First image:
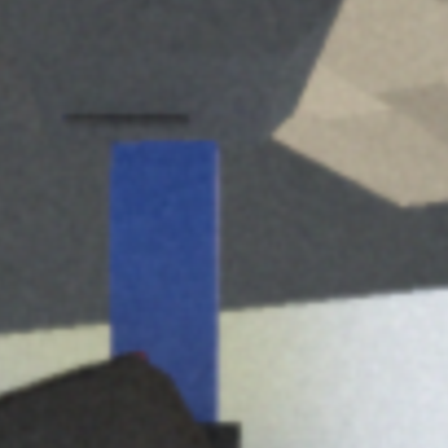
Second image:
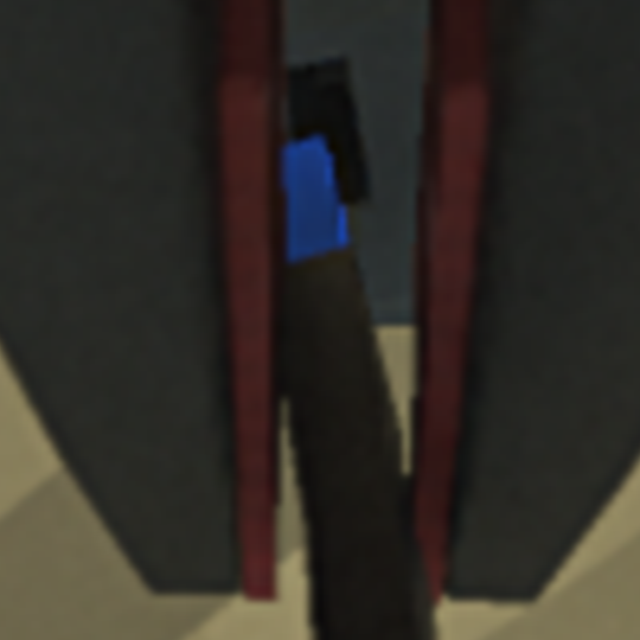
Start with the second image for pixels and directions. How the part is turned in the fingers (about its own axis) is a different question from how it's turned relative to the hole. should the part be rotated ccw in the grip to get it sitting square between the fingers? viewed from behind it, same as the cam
no
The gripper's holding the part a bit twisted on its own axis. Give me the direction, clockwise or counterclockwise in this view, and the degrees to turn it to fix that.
Clockwise, 16°
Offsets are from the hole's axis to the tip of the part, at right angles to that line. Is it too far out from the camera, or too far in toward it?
Too far out from the camera, 2 mm.
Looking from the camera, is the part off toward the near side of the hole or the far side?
Far side
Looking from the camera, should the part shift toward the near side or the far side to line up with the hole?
Near side
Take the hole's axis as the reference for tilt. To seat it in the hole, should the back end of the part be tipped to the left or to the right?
left
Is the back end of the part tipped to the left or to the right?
right
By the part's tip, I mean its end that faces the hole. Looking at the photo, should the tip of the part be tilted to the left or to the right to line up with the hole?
To the right.
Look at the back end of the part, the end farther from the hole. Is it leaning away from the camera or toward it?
Toward it
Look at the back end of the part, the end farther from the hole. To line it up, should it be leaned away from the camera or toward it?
Away
